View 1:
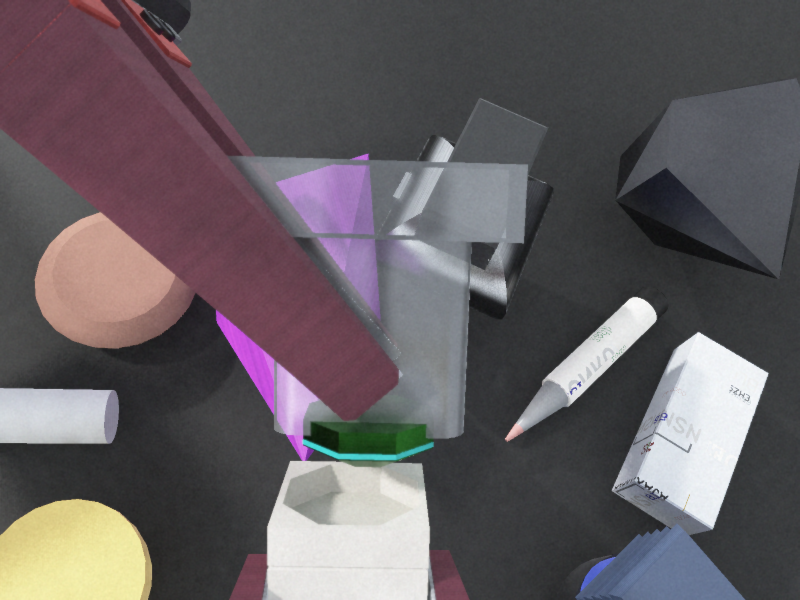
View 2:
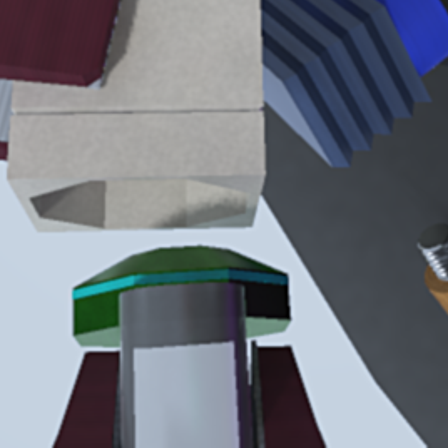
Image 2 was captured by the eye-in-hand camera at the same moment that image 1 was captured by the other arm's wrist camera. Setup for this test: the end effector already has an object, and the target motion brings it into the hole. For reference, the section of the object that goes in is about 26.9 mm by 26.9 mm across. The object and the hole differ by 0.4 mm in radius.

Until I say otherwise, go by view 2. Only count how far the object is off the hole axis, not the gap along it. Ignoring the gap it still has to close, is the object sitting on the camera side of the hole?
No
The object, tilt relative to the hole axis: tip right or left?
Left
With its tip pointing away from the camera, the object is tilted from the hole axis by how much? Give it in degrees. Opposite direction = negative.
0
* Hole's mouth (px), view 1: (352,492)
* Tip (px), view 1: (368,456)
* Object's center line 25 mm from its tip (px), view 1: (371,342)
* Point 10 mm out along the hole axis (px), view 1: (353,447)
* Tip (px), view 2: (180,255)
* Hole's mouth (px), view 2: (141,205)
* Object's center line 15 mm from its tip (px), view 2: (185,376)
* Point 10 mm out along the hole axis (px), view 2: (140,284)
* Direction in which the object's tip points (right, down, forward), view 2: [-0.08, -0.90, 0.42]
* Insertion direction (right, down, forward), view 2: [-0.04, -0.90, 0.42]
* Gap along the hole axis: 5.9 mm
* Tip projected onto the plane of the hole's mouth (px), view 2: (180,210)
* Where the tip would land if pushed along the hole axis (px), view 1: (368,481)
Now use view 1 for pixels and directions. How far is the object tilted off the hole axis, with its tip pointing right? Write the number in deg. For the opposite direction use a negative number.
0
